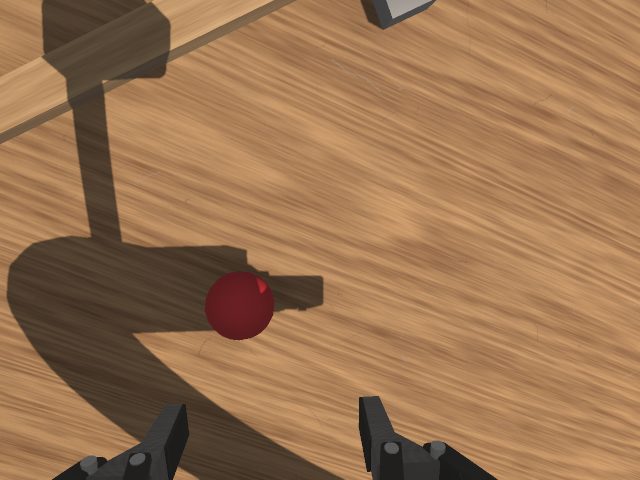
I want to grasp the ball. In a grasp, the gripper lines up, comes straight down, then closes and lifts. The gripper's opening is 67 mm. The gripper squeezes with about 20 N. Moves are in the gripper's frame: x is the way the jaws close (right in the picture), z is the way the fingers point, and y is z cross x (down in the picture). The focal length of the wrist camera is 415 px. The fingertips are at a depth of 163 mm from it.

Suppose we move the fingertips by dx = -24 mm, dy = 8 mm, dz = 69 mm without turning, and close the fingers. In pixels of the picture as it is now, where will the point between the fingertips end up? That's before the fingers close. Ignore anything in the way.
(239, 345)

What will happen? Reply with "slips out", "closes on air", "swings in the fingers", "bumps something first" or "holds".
slips out
